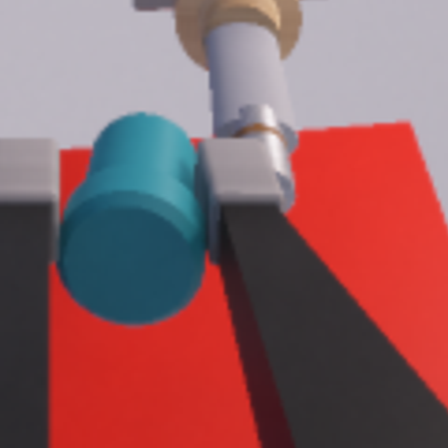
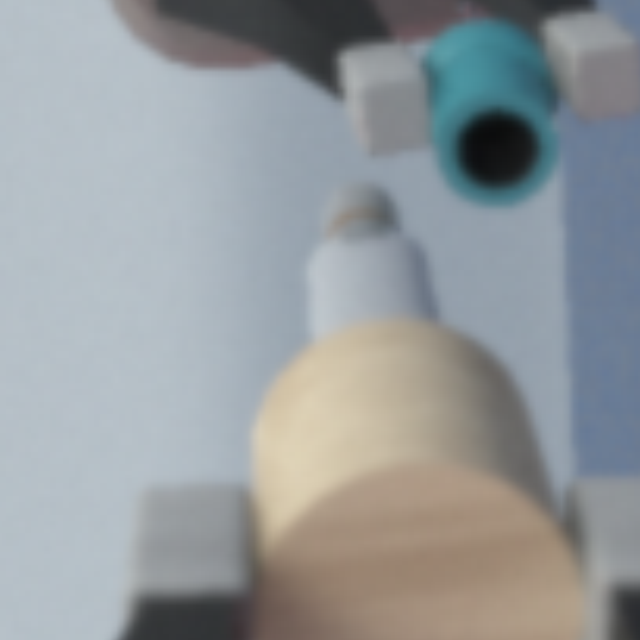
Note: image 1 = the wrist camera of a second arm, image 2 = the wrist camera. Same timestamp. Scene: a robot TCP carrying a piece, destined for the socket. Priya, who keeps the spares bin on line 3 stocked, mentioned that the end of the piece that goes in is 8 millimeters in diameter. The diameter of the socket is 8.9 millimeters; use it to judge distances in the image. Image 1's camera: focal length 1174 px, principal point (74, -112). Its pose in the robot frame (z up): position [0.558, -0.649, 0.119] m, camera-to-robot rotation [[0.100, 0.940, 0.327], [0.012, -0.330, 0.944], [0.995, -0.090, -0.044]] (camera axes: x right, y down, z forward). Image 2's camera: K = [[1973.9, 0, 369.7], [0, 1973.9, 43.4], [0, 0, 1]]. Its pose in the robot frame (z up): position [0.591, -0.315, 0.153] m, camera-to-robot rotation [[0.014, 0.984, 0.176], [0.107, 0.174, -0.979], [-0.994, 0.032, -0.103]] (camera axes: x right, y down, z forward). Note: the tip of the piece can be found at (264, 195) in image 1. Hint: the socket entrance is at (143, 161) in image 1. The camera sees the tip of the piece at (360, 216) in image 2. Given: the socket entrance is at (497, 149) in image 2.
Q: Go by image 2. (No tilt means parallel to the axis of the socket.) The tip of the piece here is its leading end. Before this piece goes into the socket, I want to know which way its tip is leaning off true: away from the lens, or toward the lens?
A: Away from the lens

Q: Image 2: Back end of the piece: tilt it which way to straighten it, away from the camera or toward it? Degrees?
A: Away from the camera, 2°

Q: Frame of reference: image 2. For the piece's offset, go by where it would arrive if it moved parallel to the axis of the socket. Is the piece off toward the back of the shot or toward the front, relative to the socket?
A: Toward the back

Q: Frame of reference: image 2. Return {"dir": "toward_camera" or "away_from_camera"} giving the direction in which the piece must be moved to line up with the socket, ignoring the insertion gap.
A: {"dir": "toward_camera"}

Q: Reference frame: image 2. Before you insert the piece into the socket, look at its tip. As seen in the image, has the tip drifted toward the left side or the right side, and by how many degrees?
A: The left side, 3 degrees

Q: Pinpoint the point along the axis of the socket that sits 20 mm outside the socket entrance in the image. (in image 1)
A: (153, 96)

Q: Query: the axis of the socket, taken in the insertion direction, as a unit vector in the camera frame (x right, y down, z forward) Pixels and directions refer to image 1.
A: [-0.12, 0.24, -0.96]

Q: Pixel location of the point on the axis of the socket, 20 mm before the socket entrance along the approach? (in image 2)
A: (511, 216)

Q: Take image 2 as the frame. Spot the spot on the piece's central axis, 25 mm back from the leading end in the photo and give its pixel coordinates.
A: (372, 299)

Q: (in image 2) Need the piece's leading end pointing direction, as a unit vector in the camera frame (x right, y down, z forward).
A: [-0.05, -0.23, 0.97]

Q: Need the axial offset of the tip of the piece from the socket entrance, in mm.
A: 3

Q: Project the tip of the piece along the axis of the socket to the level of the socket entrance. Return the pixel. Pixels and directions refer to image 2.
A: (360, 207)

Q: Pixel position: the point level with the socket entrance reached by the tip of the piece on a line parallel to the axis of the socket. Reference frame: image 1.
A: (265, 205)

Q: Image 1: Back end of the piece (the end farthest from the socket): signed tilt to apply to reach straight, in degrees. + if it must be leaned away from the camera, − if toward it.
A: 2°

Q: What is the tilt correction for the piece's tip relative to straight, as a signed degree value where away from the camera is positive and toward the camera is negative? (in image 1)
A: -2°
